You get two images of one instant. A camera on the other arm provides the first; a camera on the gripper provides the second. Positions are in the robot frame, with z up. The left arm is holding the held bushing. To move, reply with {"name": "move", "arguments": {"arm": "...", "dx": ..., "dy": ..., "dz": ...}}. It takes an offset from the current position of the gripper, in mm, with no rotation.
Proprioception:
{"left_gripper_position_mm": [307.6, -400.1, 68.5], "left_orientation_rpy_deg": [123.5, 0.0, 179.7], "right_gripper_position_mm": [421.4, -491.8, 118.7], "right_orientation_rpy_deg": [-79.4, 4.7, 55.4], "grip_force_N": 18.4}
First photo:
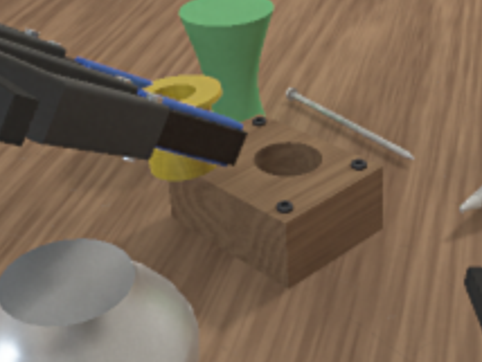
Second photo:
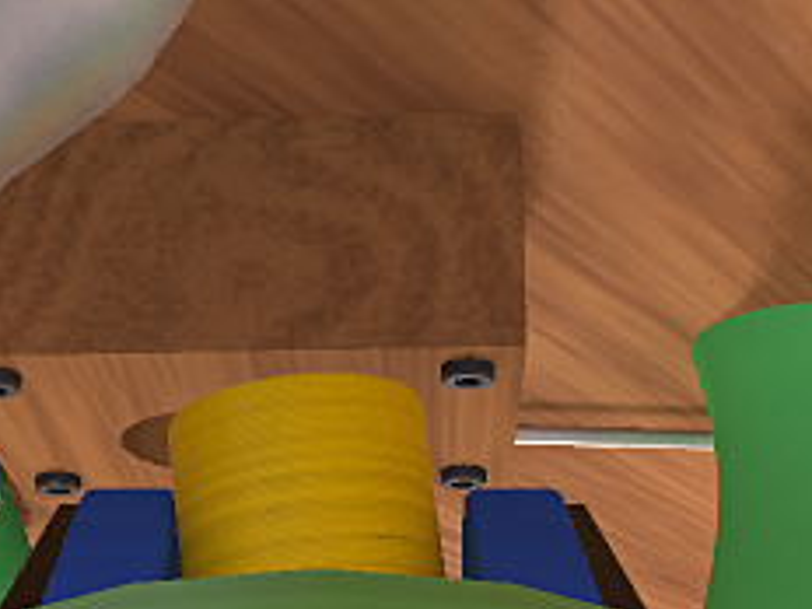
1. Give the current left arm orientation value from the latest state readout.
[123.5, 0.0, 179.7]
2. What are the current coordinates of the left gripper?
[307.6, -400.1, 68.5]
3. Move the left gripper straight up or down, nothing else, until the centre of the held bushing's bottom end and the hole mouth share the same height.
{"name": "move", "arguments": {"arm": "left", "dx": 0.0, "dy": 0.0, "dz": -9.7}}
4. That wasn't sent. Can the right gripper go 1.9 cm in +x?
{"name": "move", "arguments": {"arm": "right", "dx": 19.0, "dy": 0.0, "dz": 0.0}}
